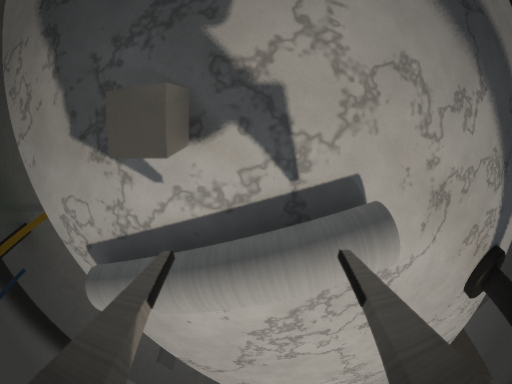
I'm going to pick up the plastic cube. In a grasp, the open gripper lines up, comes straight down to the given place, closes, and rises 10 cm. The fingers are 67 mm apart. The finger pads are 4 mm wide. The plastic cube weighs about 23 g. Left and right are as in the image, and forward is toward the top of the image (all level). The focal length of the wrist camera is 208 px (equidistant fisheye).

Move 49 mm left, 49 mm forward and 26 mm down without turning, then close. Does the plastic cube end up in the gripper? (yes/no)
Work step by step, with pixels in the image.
Open fingertips: (96, 134) and (218, 119)
Their height above the table: 16 mm
Way in: clear.
The fingers overlap it by 13 mm from their tips.
Width at the pads: 29 mm
Once gripped, the pads press on it head-on.
Weight: about 23 g
Center of mass: (150, 120), 3 mm horizontally from the middle of where it's gripped
The pads can hold that.
Answer: yes

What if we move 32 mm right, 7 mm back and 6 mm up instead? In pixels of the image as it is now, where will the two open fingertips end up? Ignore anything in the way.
(253, 281) and (399, 266)

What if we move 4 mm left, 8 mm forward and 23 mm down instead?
(179, 211) and (317, 211)
